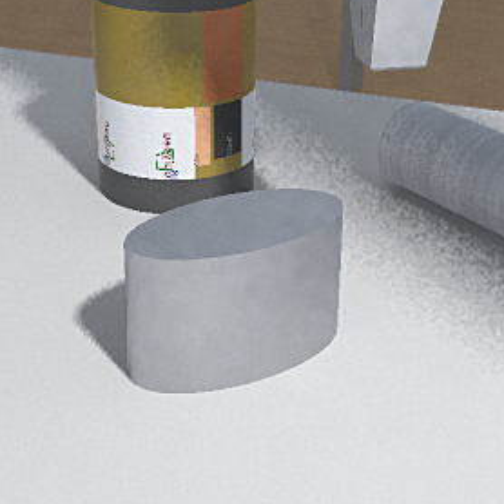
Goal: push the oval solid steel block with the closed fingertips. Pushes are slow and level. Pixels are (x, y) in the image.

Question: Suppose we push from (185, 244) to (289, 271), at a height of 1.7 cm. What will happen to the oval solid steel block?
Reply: It slides, and turns clockwise by about 40° (seen from above).
